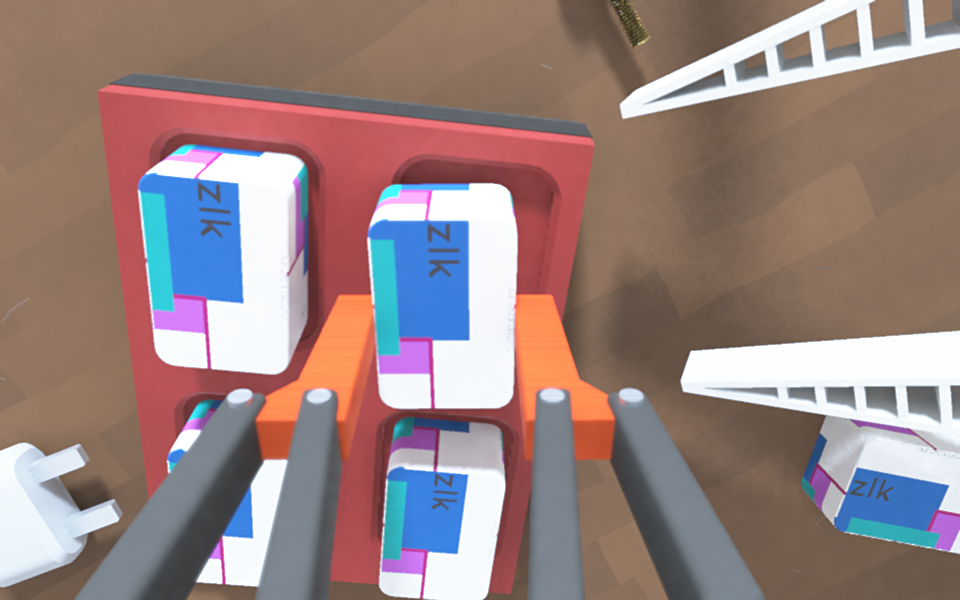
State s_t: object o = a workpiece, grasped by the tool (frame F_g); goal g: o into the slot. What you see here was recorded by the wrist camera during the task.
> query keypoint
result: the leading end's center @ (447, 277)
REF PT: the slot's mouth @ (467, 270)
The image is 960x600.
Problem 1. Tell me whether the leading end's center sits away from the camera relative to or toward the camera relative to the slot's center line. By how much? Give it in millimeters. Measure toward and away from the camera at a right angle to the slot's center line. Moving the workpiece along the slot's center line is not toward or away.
Away, 0.9 mm

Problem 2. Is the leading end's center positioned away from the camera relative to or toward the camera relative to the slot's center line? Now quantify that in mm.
Away, 0.9 mm

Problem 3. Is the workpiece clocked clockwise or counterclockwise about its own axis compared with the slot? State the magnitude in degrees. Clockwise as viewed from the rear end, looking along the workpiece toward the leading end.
Counterclockwise, 6°

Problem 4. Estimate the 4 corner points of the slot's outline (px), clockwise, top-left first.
(400, 158), (558, 175), (526, 368), (387, 355)

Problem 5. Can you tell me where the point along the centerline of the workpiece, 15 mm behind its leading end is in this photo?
(445, 302)

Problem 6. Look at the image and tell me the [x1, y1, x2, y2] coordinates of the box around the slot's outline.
[387, 158, 558, 368]

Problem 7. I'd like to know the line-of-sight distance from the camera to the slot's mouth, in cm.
20.0 cm

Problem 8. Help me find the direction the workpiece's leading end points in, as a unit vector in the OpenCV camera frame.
[-0.01, -0.46, 0.89]

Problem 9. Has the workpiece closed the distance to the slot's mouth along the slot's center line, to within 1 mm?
No

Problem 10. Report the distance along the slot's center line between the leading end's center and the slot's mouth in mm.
2.8 mm

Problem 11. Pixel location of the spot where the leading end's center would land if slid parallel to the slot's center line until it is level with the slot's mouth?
(448, 272)

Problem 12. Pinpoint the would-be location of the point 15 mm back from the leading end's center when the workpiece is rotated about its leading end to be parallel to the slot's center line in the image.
(445, 302)
